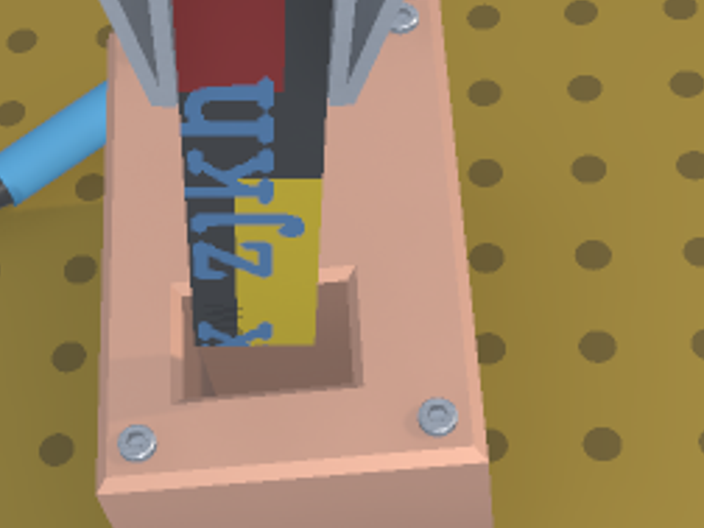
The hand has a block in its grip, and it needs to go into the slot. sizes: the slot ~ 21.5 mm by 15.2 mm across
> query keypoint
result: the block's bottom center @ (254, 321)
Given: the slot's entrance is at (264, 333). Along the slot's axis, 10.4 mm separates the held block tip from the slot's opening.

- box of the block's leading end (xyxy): [203, 300, 305, 343]
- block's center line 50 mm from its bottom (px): (252, 49)
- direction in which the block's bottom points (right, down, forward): [0.02, 0.53, 0.85]
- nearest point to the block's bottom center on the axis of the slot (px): (252, 290)
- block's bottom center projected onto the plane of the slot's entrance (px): (266, 364)
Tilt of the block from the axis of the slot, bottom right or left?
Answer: left
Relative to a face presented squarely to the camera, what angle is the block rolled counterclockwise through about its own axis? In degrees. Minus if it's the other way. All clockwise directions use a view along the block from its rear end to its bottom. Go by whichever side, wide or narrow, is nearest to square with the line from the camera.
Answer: 0
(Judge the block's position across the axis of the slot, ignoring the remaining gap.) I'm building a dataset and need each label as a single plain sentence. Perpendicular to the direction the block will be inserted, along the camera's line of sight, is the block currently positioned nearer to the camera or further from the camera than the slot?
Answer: It is positioned nearer to the camera.
